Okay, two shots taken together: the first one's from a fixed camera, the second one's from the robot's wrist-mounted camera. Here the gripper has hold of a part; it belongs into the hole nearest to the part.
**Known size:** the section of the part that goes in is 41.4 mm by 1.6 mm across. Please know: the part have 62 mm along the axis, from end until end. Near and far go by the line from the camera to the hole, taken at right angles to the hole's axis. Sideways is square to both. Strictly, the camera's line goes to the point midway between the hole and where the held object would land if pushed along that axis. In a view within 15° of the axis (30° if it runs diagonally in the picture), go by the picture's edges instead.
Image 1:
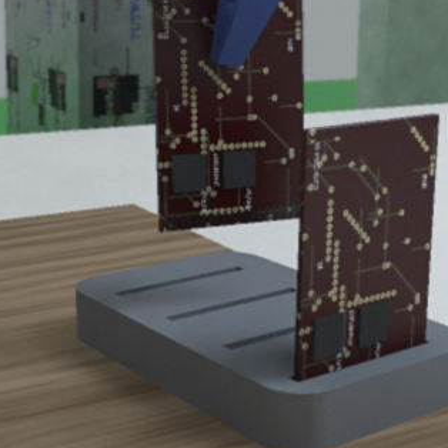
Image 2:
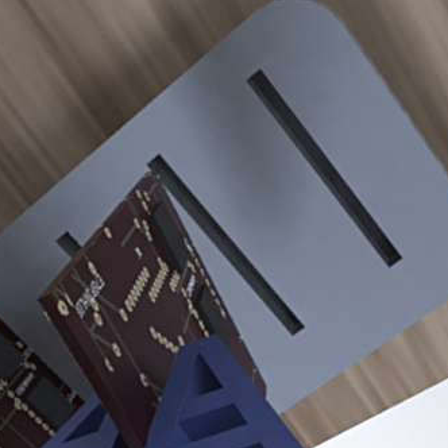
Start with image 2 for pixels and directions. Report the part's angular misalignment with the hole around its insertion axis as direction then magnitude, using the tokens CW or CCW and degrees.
CW 14
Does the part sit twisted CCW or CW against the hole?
It sits twisted 14° CW.
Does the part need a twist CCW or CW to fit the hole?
It needs a 14° twist CCW.
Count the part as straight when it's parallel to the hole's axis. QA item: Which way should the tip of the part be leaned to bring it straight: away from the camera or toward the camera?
The tip should be leaned 4° toward the camera.
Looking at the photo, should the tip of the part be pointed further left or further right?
It should be pointed further right.
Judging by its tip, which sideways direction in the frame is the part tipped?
Left
